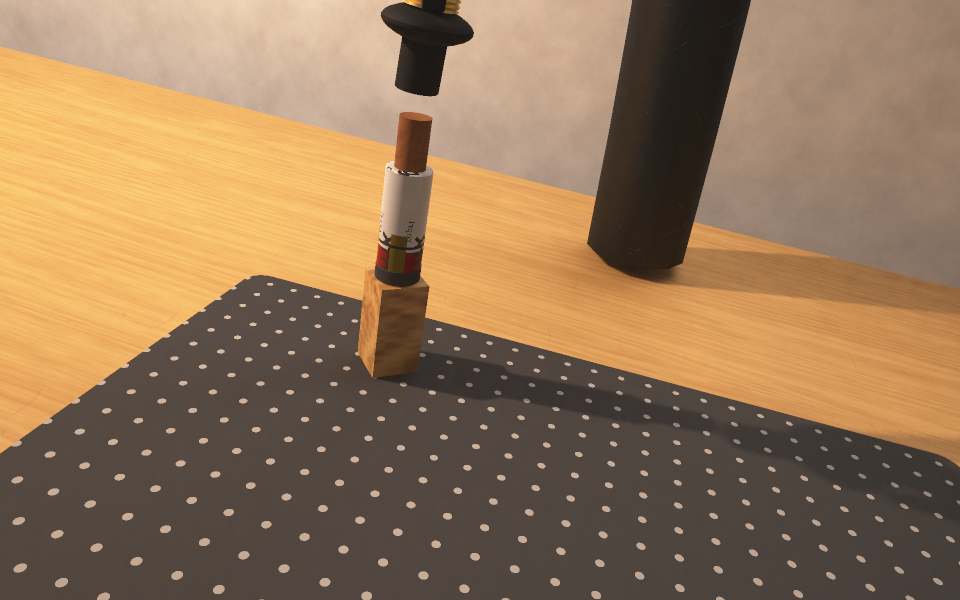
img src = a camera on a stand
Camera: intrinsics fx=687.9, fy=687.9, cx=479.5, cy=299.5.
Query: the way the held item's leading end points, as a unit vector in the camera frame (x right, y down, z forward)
[-0.21, 0.86, 0.47]

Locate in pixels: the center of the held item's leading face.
(416, 89)

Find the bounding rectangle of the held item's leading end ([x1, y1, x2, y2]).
[394, 83, 438, 96]

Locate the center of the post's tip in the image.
(416, 116)

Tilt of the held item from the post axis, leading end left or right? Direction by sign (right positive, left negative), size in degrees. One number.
-3

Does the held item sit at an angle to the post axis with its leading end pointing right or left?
Left

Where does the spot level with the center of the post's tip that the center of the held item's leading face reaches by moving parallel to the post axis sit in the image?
(413, 118)

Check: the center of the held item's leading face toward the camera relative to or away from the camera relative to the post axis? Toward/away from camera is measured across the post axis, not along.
Toward

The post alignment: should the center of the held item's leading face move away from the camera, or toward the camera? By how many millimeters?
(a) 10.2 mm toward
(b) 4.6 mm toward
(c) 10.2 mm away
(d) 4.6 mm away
d

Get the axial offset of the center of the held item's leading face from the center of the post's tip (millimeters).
12.2 mm
